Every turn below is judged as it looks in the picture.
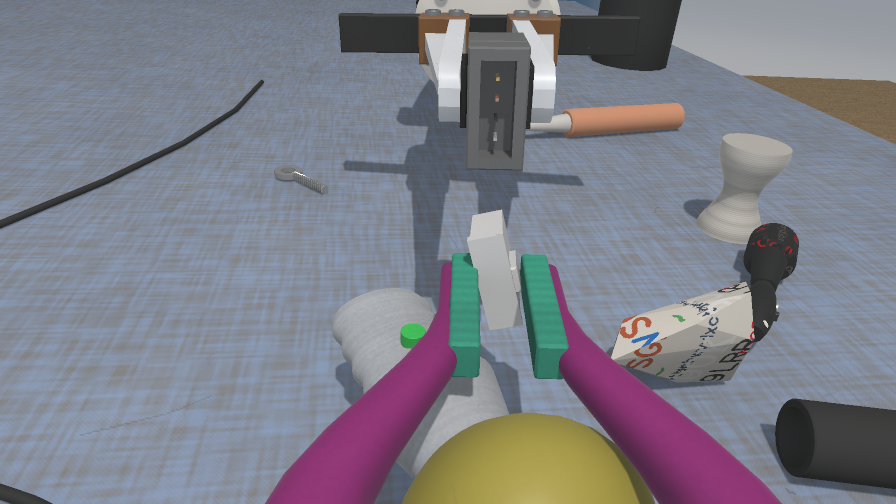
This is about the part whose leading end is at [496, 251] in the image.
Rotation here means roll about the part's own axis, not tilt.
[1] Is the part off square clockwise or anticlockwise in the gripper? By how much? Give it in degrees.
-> anticlockwise, 14 degrees
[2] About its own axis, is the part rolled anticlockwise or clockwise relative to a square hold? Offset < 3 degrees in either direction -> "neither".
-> anticlockwise
